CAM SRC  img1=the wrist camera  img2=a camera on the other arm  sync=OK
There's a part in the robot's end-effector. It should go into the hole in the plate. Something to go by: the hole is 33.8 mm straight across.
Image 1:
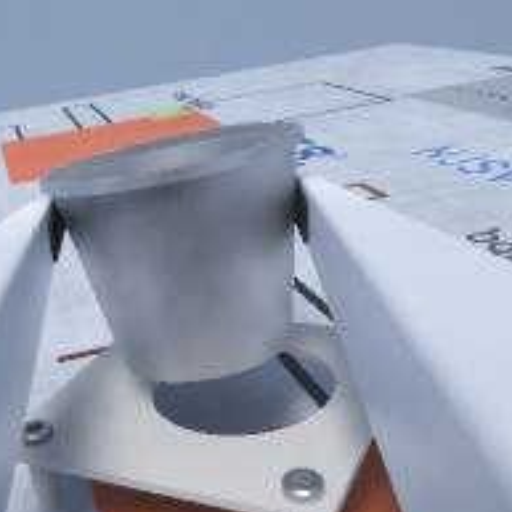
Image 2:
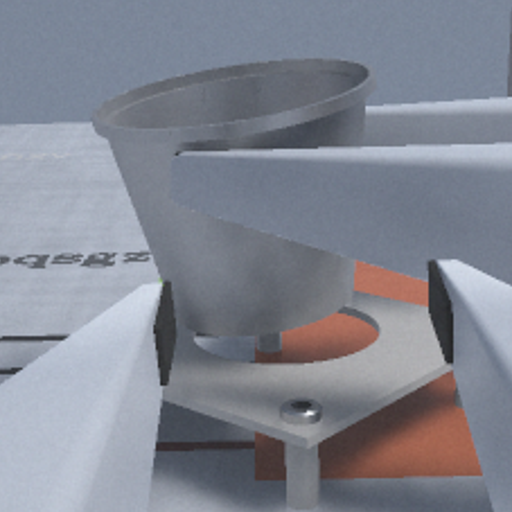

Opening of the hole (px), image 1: (241, 384)
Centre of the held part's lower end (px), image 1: (207, 345)
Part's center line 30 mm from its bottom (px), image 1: (175, 186)
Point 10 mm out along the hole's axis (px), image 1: (236, 335)
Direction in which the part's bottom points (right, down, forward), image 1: [0.21, 0.95, 0.24]
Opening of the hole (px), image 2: (285, 330)
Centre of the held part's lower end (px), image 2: (263, 299)
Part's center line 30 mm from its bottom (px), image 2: (238, 129)
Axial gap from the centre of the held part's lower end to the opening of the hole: 7 mm
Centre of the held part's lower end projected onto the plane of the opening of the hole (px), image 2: (264, 339)
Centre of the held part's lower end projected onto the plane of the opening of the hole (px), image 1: (211, 380)

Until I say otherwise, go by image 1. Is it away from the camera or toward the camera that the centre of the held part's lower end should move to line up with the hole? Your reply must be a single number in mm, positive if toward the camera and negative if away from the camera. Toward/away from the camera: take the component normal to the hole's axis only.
3

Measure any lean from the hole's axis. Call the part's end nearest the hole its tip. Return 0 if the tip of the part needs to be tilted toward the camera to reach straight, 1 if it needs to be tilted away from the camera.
1

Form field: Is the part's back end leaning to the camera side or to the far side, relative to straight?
The back end leans 6° to the far side.

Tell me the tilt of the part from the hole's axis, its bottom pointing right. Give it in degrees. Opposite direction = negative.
4

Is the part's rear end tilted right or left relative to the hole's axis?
Left
